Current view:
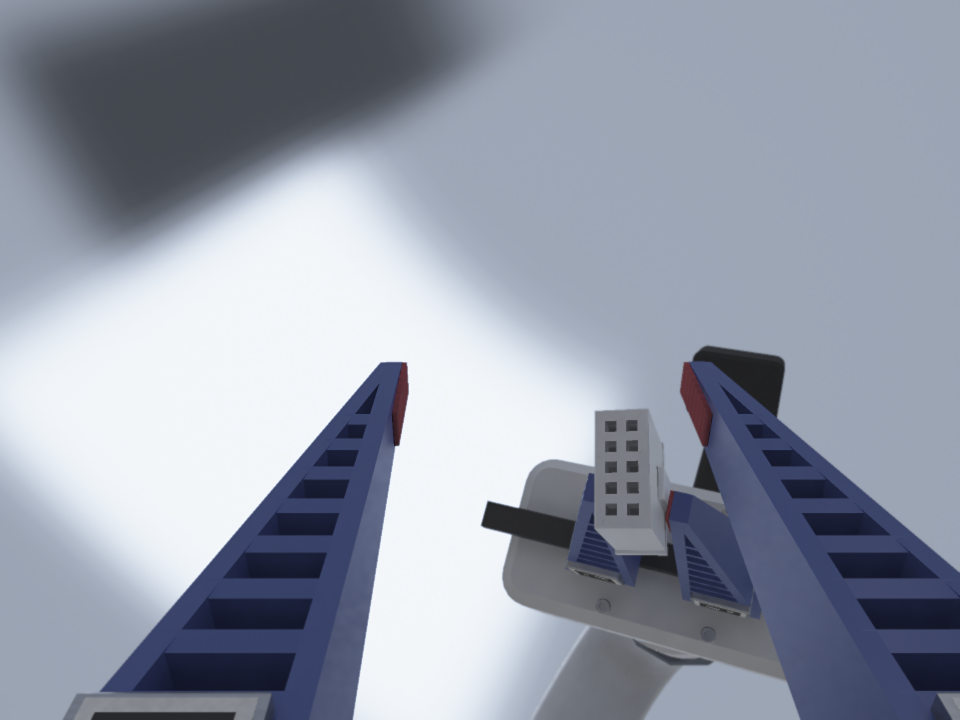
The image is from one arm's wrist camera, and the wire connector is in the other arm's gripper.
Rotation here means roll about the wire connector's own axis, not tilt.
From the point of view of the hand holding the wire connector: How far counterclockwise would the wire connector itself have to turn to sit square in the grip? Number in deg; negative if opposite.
13
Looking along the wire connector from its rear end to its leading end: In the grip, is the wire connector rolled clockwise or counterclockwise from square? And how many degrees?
clockwise, 13 degrees
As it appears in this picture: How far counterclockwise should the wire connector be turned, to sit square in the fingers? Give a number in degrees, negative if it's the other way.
-13
